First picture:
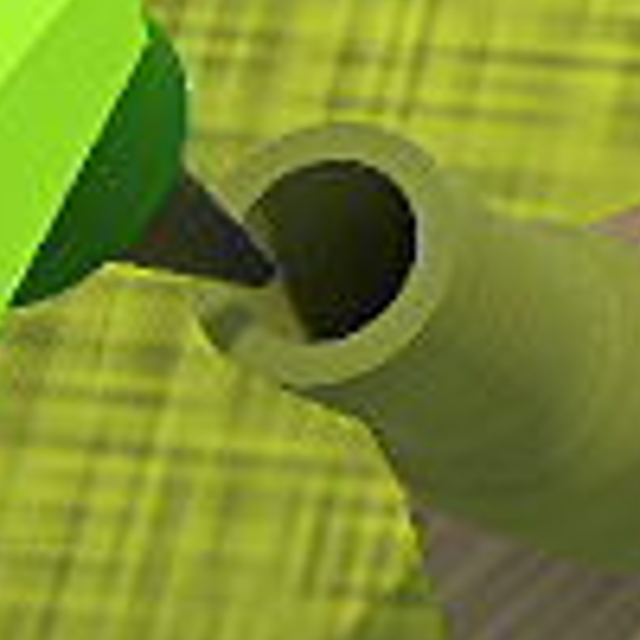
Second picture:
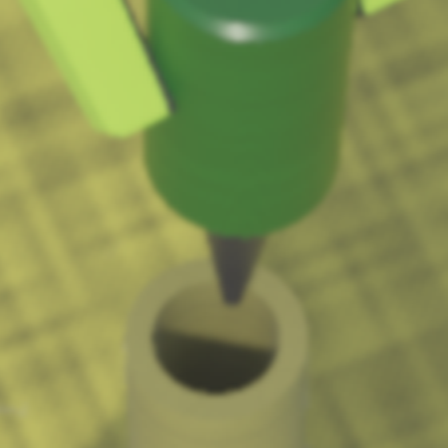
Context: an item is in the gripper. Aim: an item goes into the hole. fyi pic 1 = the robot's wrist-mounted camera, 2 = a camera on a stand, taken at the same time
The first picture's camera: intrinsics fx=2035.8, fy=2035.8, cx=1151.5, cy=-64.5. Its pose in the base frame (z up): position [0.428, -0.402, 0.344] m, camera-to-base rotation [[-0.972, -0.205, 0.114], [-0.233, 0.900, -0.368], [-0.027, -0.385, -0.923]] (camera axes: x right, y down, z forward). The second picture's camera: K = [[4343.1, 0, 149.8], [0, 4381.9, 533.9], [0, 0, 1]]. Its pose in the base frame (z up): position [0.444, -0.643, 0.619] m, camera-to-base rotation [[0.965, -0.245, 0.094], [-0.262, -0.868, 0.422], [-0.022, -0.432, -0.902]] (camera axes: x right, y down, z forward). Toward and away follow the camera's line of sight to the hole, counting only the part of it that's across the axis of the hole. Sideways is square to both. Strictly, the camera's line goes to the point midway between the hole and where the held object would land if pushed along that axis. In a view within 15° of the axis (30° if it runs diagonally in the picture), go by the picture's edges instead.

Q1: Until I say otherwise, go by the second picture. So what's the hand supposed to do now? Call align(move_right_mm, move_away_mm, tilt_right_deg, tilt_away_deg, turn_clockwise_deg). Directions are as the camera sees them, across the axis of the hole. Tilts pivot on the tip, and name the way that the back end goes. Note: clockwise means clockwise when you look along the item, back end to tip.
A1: align(-1.9, -3.7, -2, 0, 0)
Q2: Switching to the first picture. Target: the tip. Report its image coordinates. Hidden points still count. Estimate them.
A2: (259, 273)
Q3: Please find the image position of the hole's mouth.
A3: (323, 250)
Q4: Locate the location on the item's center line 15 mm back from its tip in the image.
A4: (158, 218)
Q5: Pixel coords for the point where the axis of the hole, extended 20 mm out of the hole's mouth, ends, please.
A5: (203, 178)
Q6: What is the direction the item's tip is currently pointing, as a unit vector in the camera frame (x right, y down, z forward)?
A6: [0.06, 0.40, 0.92]
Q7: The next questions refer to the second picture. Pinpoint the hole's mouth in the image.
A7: (215, 337)
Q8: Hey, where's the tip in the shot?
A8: (232, 297)
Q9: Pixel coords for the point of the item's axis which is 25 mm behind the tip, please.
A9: (239, 182)
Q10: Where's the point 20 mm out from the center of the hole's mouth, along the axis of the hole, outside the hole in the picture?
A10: (214, 248)
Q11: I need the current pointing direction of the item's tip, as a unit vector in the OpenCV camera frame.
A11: [-0.01, 0.43, 0.90]
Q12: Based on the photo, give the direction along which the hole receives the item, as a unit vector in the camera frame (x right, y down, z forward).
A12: [0.02, 0.43, 0.90]
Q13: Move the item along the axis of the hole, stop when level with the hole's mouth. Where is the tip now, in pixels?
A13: (232, 308)
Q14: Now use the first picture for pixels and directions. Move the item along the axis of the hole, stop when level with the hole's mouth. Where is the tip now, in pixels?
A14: (273, 280)
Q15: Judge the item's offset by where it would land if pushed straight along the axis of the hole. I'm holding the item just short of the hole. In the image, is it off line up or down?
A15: down
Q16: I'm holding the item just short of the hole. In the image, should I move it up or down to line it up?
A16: up
